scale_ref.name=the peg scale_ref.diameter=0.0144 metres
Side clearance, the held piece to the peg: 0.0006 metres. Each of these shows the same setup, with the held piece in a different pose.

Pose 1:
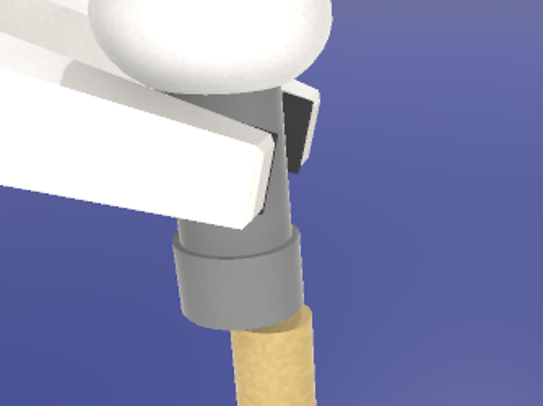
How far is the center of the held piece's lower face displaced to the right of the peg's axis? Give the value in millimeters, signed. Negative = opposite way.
-4.6

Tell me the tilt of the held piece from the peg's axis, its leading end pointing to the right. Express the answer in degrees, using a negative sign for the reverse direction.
1
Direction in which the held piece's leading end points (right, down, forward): [0.00, 0.86, 0.50]

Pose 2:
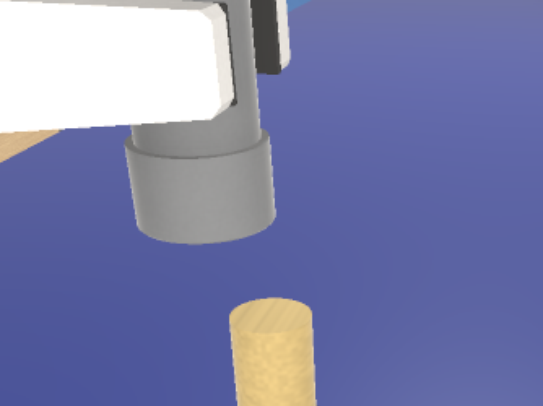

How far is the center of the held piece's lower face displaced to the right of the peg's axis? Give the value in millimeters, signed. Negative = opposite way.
-9.0

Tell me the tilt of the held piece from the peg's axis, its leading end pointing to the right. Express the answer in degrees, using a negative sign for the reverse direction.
1

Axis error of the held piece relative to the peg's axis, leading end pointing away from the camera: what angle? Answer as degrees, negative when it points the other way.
0
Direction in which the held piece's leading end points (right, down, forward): [-0.01, 0.86, 0.51]

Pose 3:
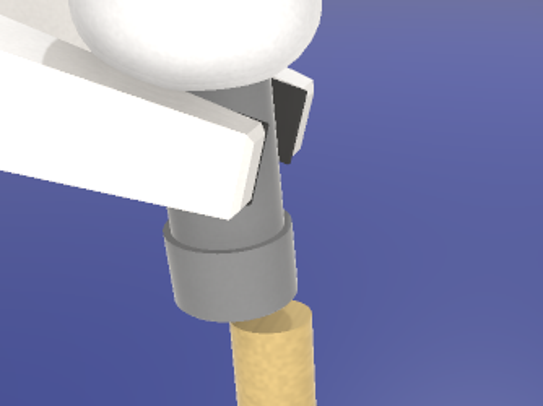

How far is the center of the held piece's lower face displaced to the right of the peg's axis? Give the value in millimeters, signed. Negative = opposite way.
-5.5

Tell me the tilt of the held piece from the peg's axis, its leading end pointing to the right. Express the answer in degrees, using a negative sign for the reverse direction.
2

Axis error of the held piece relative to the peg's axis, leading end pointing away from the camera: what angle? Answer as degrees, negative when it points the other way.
5
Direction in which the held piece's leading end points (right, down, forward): [0.00, 0.82, 0.58]

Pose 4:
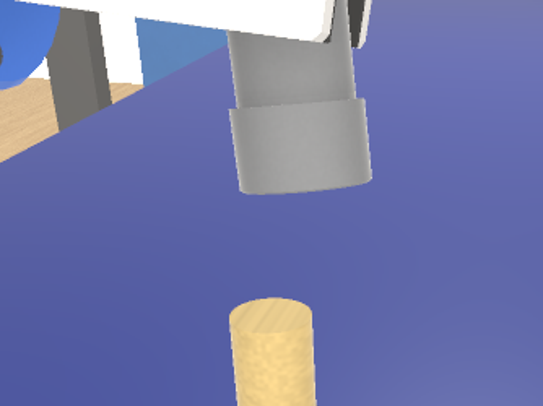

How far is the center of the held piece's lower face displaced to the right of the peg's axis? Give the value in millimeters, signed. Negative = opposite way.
7.2

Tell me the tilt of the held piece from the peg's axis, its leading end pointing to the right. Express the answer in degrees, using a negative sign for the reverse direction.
4

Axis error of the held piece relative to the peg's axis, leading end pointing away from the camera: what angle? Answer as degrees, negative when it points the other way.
-13
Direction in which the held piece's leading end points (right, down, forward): [0.08, 0.95, 0.31]

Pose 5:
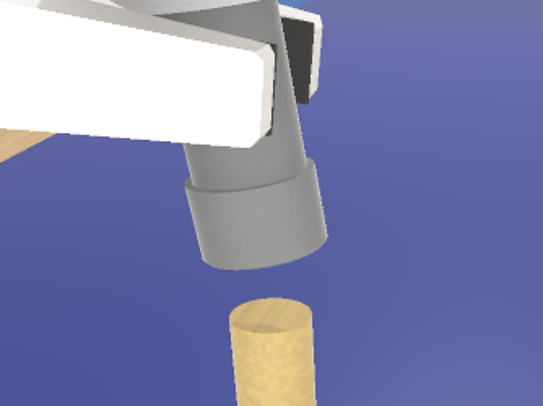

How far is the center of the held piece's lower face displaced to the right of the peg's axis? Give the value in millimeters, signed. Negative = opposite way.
-0.1

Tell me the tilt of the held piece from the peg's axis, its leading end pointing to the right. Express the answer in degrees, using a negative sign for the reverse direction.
7

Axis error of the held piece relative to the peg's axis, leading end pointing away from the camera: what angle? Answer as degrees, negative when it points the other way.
-3
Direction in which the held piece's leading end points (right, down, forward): [0.12, 0.87, 0.47]

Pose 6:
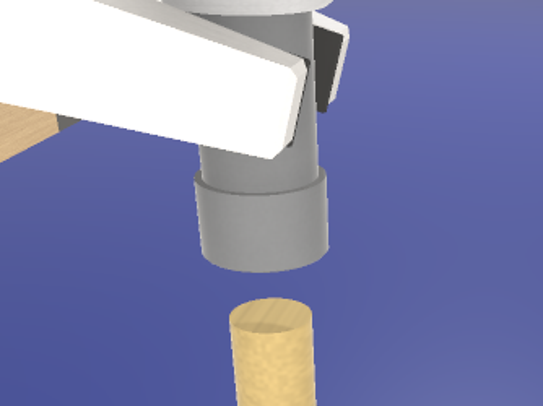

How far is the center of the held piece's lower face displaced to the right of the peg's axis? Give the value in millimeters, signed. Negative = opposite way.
0.0

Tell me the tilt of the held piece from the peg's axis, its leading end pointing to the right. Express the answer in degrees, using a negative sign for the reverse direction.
0

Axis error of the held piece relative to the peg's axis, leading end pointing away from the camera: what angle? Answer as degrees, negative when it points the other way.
0
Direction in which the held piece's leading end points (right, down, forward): [-0.02, 0.86, 0.50]

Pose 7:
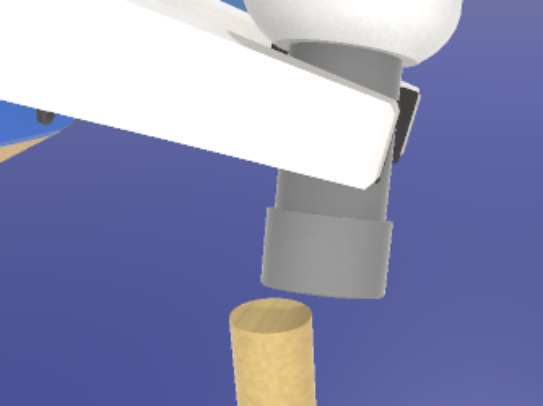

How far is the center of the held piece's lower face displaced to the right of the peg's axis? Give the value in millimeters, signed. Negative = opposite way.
9.2

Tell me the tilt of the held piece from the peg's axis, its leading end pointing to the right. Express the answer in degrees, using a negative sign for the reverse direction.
-8

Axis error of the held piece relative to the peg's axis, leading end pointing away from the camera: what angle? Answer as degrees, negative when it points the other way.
-18
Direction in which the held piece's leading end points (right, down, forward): [-0.12, 0.97, 0.20]

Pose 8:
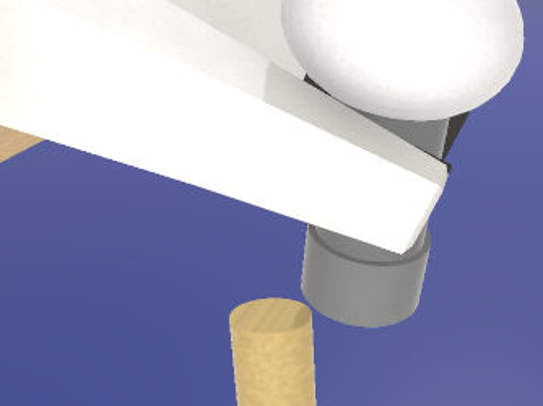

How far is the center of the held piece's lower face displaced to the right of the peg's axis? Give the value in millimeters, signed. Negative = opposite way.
16.0

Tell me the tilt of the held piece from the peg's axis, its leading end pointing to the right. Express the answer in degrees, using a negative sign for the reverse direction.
-8

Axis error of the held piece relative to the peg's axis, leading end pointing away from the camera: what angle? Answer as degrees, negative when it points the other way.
11
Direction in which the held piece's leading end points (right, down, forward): [-0.18, 0.75, 0.64]
